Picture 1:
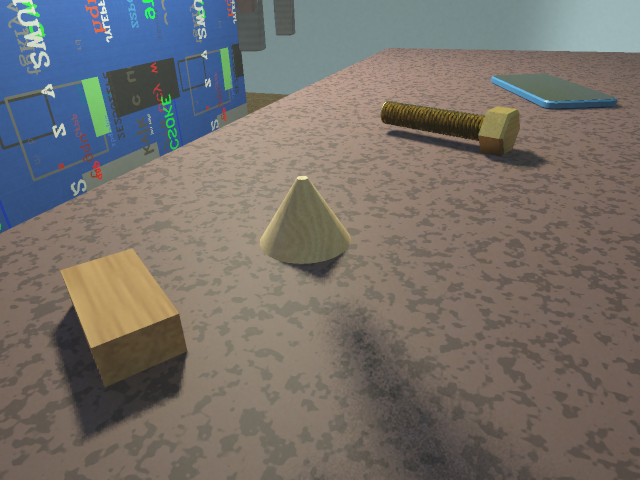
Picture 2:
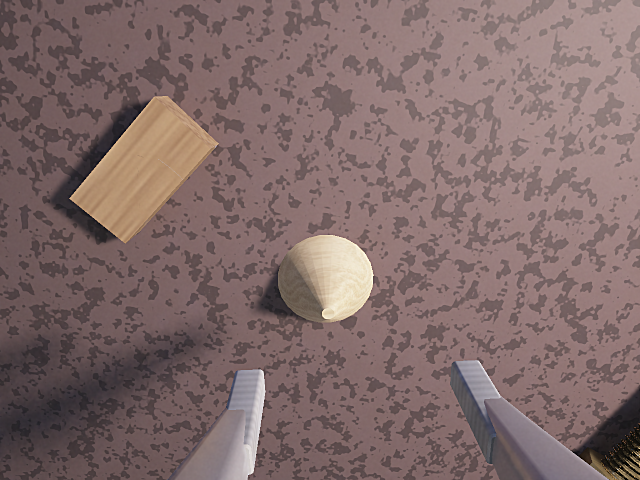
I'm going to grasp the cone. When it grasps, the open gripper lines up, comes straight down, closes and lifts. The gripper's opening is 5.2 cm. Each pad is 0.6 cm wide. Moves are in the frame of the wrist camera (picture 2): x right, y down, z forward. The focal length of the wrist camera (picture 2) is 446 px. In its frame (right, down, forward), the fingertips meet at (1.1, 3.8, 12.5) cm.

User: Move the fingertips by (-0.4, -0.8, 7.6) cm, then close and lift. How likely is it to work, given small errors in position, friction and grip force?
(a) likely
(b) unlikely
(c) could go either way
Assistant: c

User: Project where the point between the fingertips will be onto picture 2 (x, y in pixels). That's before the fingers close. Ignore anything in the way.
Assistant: (333, 308)

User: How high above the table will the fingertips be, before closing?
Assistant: 1.9 cm

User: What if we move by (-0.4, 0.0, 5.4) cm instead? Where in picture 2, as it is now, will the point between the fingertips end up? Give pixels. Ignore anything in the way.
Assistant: (335, 336)

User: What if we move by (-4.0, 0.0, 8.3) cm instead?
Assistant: (256, 322)
